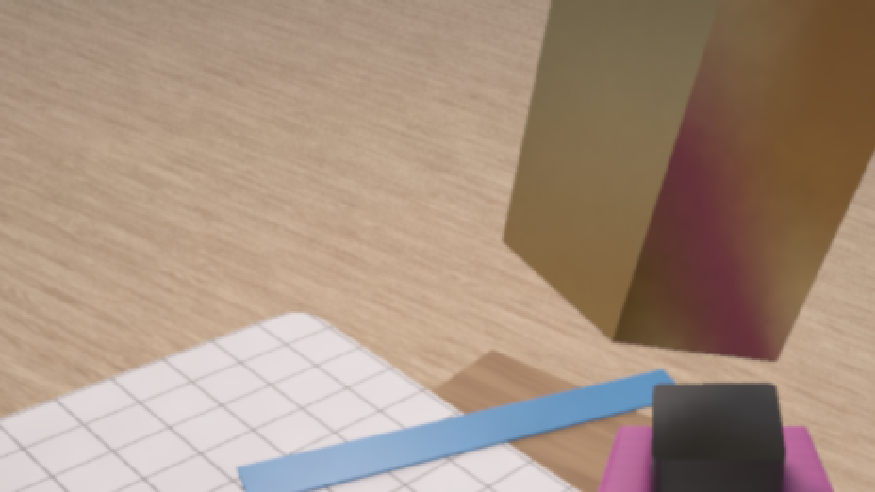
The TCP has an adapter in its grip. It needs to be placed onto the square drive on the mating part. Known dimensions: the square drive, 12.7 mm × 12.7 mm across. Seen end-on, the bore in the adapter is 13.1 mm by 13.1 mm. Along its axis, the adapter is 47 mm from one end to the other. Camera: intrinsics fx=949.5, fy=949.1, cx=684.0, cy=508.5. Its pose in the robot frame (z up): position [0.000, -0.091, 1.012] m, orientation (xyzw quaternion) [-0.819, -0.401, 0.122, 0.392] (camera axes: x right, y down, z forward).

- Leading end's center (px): (662, 269)
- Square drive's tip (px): (717, 419)
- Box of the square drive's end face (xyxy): [651, 382, 787, 460]
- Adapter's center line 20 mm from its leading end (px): (736, 51)
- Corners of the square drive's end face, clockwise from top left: (653, 383), (776, 382), (787, 459), (651, 460)
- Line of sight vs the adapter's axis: 62 degrees
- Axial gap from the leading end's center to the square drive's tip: 13.5 mm
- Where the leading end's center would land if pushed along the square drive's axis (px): (664, 390)
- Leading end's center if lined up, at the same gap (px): (720, 296)
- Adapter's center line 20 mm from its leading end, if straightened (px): (659, 36)
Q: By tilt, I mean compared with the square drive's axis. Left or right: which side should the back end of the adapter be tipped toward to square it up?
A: Left
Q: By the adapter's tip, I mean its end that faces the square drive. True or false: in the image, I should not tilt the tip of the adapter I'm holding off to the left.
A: True
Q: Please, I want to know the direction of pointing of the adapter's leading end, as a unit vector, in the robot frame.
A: [-0.14, -0.13, -0.98]
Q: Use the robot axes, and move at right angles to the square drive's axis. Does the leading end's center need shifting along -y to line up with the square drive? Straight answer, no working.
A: No
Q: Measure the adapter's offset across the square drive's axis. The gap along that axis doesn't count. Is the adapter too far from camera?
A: Yes
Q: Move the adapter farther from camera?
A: No
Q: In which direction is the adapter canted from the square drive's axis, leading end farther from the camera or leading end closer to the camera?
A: Farther
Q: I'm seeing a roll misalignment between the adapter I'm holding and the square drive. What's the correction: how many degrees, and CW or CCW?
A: 14° CW
